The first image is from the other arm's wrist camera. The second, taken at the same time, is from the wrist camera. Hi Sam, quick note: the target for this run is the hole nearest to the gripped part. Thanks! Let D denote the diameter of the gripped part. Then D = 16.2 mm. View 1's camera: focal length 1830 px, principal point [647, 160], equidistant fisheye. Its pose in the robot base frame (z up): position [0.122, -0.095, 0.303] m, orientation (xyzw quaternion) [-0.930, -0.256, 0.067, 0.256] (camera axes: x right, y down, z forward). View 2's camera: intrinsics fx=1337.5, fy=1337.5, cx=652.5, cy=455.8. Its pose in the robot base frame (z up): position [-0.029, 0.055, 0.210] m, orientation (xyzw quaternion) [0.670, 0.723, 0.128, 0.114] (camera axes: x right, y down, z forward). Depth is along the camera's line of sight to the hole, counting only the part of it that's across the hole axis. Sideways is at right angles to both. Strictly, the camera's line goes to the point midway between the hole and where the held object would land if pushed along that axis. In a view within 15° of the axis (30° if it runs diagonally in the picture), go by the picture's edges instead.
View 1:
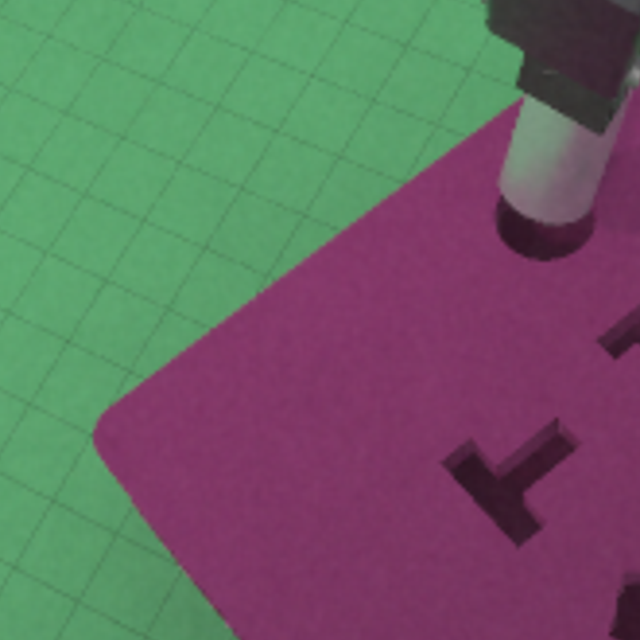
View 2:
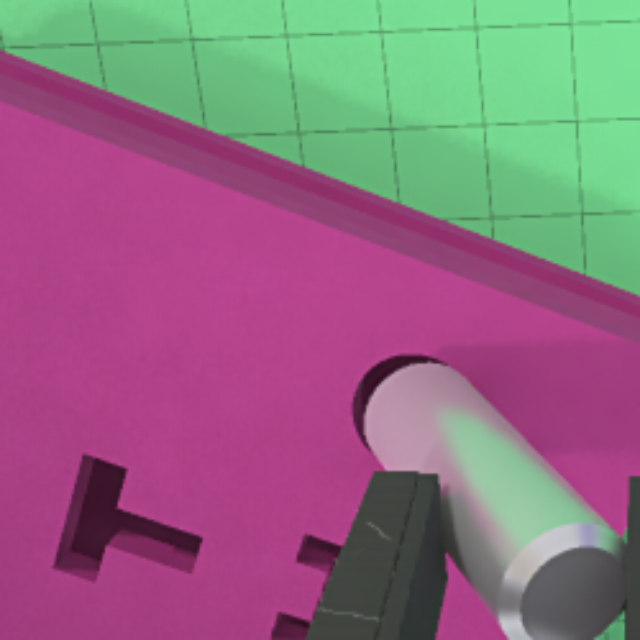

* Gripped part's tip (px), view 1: [542, 199]
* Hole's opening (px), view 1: [545, 215]
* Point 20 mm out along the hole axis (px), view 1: [540, 154]
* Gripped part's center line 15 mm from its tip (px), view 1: [566, 131]
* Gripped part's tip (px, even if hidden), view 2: [417, 413]
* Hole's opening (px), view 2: [414, 413]
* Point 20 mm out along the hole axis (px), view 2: [389, 462]
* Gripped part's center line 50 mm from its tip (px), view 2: [560, 582]
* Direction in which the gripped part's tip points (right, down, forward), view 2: [-0.45, -0.39, 0.80]
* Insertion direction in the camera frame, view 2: [-0.01, -0.34, 0.94]
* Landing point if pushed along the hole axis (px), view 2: [421, 406]
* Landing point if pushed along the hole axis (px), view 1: [543, 208]
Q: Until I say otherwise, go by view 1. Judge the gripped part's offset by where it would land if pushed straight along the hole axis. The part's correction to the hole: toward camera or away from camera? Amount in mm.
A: Toward camera, 1.4 mm.
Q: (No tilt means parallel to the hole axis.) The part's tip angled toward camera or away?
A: toward
